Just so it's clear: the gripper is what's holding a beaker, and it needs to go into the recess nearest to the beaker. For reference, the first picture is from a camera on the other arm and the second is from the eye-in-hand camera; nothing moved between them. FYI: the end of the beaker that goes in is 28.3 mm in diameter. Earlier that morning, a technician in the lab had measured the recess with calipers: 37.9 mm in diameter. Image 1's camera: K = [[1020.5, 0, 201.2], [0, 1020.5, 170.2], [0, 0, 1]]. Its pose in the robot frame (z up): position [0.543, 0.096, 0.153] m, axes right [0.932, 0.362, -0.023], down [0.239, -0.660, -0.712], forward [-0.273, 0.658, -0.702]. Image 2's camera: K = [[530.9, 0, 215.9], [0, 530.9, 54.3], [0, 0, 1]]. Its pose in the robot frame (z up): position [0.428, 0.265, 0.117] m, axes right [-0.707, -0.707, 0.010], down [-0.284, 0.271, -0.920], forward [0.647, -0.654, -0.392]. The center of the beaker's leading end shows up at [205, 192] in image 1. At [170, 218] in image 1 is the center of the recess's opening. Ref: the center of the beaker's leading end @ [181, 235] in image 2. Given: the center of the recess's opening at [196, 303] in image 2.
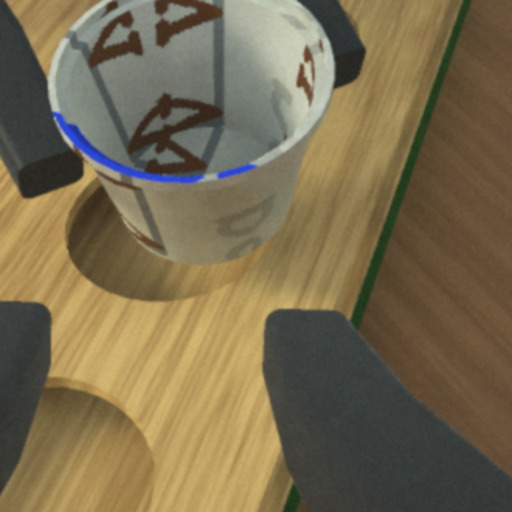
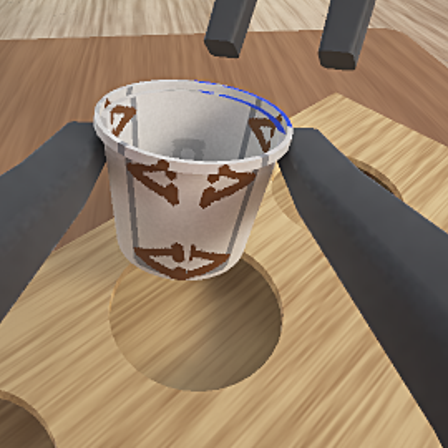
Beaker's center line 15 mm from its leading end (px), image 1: [198, 133]
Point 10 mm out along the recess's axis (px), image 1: [163, 177]
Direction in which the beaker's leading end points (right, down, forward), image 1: [0.08, 0.61, 0.79]
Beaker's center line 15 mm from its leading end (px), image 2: [188, 176]
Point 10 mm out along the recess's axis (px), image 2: [199, 271]
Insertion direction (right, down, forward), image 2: [-0.07, 0.89, 0.45]
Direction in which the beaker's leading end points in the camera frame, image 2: [-0.11, 0.95, 0.30]
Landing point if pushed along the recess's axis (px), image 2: [179, 271]
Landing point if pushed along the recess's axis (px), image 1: [212, 239]
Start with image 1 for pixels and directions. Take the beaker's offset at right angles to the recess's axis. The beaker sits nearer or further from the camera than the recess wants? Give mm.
Nearer, 7 mm.
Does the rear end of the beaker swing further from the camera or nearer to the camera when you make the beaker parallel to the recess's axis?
Further
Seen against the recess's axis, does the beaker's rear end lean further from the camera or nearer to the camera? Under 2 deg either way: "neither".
Nearer
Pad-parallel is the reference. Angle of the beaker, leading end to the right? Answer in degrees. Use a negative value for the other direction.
4
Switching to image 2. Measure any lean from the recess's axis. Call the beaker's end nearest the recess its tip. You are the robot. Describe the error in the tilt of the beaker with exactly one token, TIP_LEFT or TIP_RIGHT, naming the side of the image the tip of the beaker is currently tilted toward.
TIP_LEFT
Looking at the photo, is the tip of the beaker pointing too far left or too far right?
It's pointing too far left.
